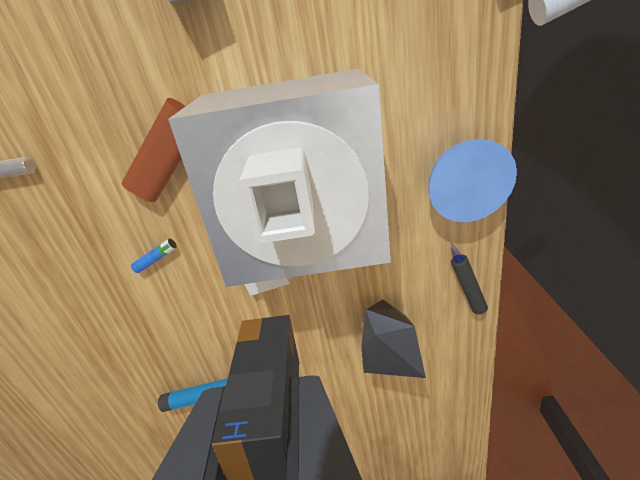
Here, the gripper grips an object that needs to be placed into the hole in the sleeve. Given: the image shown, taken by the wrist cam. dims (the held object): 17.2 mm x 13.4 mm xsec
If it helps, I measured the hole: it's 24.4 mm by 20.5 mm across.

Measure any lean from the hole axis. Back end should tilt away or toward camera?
away
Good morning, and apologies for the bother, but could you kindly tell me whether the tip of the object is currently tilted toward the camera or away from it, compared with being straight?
Away
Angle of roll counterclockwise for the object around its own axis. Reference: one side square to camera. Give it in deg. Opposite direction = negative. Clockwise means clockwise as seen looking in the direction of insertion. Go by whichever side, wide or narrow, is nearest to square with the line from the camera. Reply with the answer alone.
16
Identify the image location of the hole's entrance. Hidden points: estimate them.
(278, 208)
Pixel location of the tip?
(271, 341)
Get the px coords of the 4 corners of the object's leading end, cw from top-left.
(242, 320), (289, 314), (299, 360), (254, 366)
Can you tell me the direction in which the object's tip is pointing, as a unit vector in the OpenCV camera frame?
[-0.03, -0.44, 0.90]
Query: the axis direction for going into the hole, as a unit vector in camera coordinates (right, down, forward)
[-0.05, -0.50, 0.87]
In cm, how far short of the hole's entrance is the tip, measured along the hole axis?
8.9 cm
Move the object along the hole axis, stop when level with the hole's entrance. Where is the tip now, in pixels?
(283, 209)
